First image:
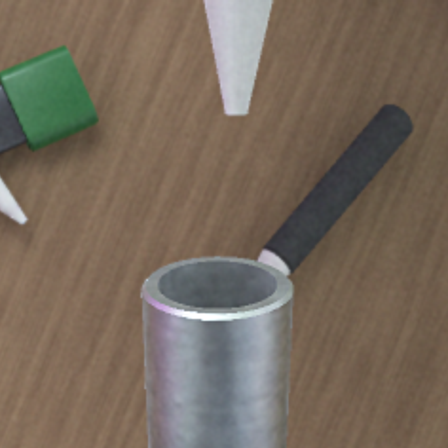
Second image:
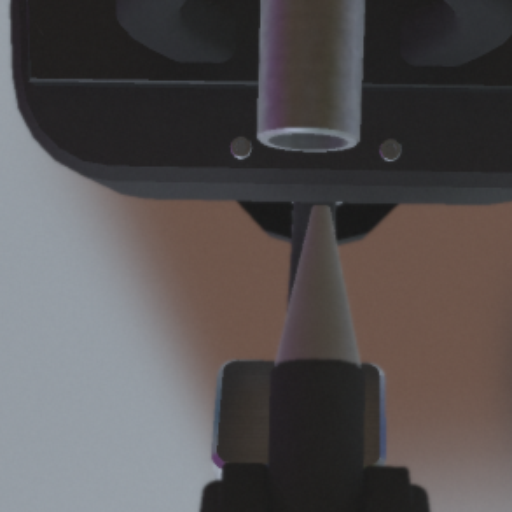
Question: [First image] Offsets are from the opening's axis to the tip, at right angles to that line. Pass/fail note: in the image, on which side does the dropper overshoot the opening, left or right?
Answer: Right
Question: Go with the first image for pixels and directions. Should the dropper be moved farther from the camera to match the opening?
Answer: No
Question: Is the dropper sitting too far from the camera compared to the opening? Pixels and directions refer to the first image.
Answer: Yes
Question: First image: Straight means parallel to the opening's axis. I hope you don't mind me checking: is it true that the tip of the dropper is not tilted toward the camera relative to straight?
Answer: No
